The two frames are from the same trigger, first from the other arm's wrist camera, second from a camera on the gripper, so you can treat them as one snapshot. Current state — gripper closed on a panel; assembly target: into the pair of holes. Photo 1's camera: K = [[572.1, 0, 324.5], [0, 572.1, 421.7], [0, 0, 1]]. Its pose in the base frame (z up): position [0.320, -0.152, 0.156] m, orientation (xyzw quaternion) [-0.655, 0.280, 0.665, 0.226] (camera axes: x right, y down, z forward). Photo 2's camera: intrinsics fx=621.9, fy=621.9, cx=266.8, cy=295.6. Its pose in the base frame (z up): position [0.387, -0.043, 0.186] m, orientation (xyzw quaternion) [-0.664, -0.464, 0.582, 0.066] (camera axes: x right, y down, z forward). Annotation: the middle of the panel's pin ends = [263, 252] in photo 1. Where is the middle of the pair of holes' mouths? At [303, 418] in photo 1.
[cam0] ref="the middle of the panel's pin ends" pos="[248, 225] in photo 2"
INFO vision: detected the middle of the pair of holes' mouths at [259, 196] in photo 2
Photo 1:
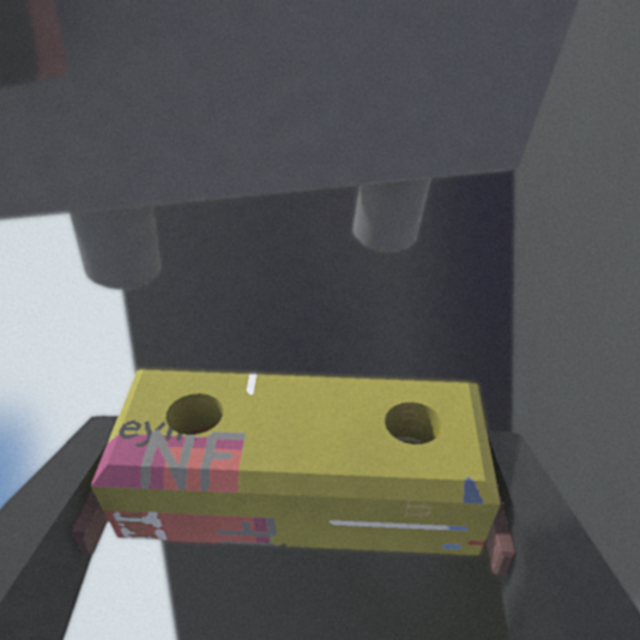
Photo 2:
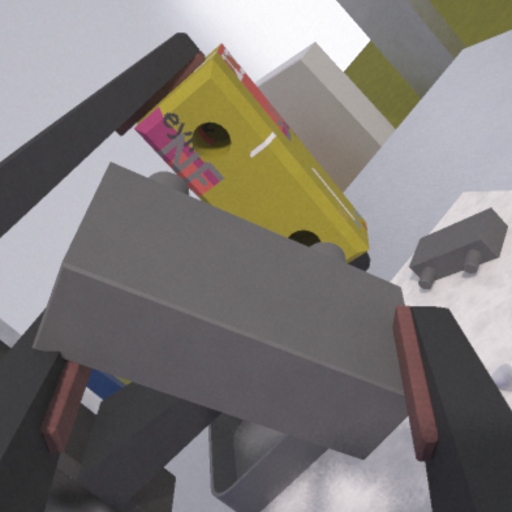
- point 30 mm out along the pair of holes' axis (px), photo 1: [298, 232]
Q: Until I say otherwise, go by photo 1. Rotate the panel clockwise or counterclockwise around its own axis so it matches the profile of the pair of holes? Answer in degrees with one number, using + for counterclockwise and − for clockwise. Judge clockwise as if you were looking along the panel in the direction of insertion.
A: -24
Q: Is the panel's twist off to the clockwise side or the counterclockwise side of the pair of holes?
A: counterclockwise
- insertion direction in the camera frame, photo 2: [0.07, -0.57, 0.82]
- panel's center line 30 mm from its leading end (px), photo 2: [237, 335]
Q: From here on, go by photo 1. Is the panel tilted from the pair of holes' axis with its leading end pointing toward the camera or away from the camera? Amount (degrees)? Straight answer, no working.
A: away, 2°
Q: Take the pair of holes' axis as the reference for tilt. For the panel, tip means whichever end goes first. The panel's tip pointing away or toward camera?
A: away
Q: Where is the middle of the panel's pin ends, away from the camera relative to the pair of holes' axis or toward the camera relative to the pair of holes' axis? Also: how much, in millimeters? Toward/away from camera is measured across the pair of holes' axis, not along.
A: away, 4.4 mm
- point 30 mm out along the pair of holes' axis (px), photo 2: [246, 267]
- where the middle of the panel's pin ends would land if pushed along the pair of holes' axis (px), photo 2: [259, 170]
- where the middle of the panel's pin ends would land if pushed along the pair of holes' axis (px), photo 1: [274, 398]
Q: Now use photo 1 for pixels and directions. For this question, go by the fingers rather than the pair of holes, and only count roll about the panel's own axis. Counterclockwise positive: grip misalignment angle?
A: -27°
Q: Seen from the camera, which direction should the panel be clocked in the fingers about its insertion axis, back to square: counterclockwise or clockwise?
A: counterclockwise
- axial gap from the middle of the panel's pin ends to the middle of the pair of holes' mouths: 25.0 mm
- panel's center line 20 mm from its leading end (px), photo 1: [266, 67]
